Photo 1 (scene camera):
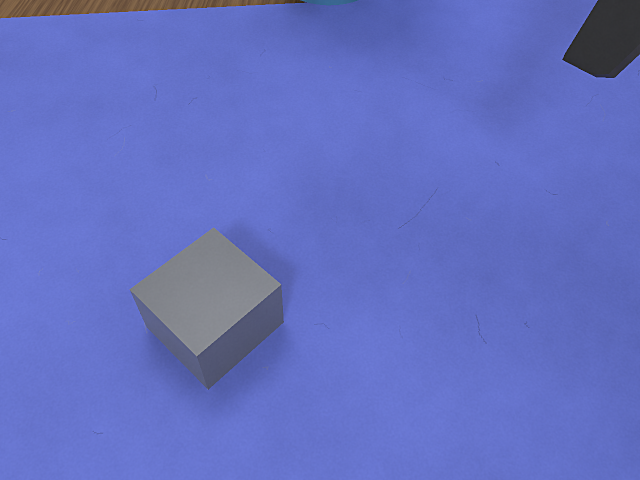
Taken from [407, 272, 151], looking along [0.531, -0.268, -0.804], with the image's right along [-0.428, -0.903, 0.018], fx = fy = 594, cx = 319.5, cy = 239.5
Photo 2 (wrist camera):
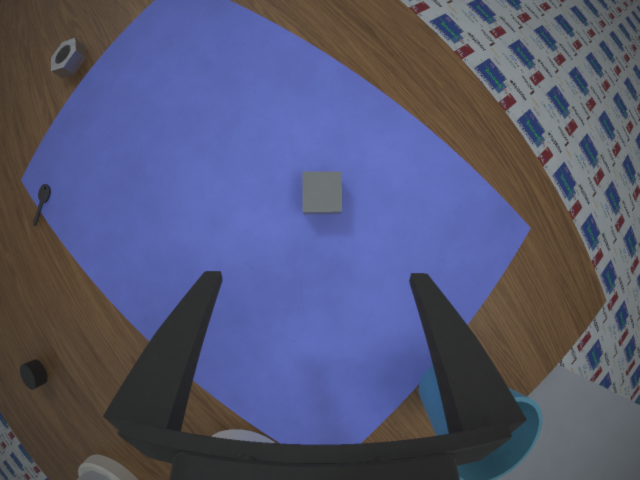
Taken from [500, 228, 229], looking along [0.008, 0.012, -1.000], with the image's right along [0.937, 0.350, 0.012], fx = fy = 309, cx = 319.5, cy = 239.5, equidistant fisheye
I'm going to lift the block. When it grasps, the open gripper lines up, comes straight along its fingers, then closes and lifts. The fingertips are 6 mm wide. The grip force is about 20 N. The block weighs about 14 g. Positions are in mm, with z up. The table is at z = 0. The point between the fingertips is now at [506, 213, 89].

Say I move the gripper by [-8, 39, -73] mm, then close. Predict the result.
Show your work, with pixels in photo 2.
Open fingertips: [261, 207] and [387, 209]
Their height above the table: 16 mm
Way in: clear.
The fingers overlap it by 6 mm from their tips.
Width at the pads: 26 mm
Once gripped, the pads press on it head-on.
Weight: about 14 g
Center of mass: [321, 193]
The pads can hold that.
Answer: It's held firmly, and lifts cleanly.
